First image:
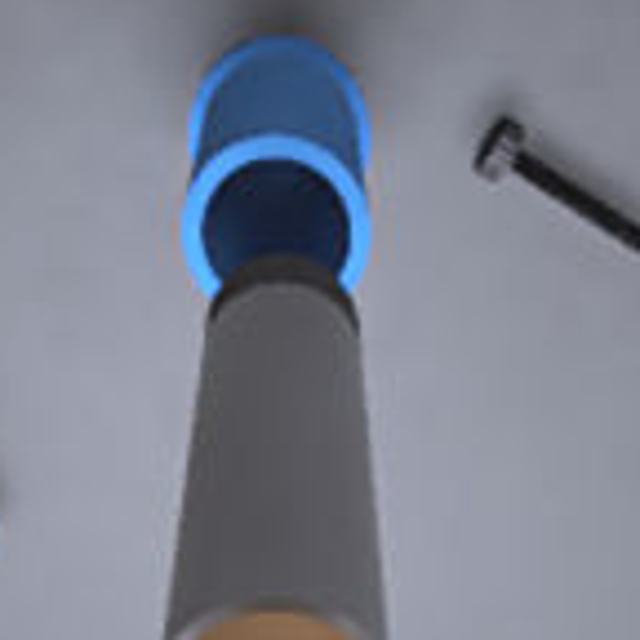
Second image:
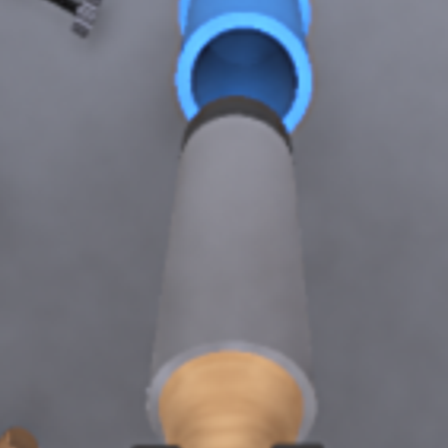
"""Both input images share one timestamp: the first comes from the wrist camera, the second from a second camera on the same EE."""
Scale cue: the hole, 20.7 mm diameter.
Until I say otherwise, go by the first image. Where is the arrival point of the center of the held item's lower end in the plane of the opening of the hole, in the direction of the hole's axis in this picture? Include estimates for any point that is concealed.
(284, 237)
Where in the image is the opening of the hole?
(276, 236)
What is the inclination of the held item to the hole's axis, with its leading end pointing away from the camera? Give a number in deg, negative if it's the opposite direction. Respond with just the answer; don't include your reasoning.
0.0
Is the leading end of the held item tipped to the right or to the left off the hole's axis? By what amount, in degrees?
0.0°
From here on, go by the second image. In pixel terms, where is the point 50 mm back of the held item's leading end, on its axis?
(233, 320)
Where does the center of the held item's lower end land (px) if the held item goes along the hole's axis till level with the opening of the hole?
(238, 83)
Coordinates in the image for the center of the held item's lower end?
(236, 147)
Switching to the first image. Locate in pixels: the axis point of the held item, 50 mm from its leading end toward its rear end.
(277, 568)
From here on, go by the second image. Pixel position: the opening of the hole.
(244, 84)
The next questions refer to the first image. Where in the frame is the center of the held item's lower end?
(283, 327)
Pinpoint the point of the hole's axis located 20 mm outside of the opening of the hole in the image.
(274, 295)
